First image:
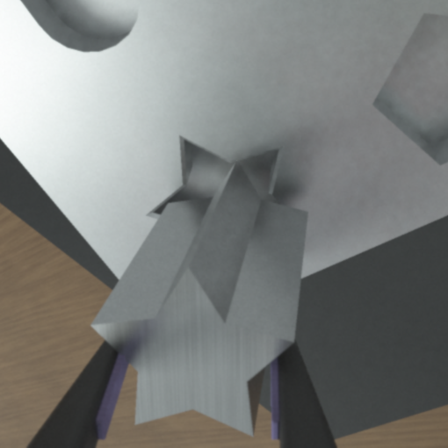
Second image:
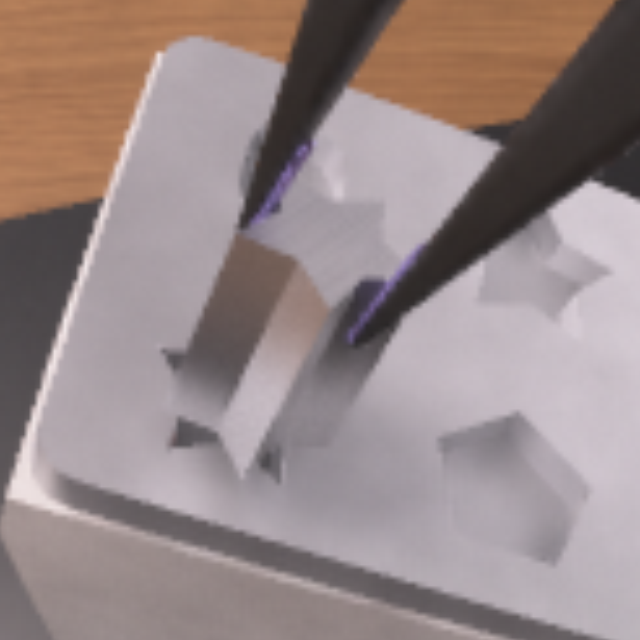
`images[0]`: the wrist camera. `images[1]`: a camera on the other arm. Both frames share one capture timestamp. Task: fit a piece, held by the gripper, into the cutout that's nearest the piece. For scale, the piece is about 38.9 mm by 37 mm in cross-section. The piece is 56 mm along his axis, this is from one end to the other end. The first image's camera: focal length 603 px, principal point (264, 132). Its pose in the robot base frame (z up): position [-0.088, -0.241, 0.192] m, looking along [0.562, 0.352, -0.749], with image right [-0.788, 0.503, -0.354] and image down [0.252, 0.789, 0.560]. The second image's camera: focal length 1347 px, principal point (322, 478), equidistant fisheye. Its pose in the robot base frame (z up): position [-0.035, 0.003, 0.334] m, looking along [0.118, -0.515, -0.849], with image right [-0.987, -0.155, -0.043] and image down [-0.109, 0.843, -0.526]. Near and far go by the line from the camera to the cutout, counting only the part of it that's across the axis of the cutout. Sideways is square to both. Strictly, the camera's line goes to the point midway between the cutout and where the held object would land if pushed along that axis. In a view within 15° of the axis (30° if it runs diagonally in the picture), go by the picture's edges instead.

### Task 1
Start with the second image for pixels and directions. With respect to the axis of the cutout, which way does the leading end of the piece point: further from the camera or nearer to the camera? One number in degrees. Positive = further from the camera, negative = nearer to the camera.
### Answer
-8.3
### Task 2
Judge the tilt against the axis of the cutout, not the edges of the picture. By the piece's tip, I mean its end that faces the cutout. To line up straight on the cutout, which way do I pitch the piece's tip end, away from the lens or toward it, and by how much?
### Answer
Away from the lens, 8.3°
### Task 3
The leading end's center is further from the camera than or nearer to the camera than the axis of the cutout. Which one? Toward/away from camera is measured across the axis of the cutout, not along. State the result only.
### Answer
Nearer
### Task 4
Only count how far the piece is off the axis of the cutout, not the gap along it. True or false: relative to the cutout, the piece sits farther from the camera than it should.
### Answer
False
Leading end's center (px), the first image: (237, 228)
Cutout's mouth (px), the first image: (226, 202)
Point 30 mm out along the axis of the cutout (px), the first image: (214, 269)
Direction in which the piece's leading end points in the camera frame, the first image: [0.12, -0.31, 0.94]
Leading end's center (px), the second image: (247, 407)
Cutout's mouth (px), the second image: (242, 398)
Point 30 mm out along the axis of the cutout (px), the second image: (280, 328)
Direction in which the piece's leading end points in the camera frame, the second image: [-0.34, 0.57, 0.75]
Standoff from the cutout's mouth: 5.8 mm
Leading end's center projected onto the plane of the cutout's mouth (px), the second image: (240, 419)
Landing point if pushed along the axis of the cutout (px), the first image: (239, 216)
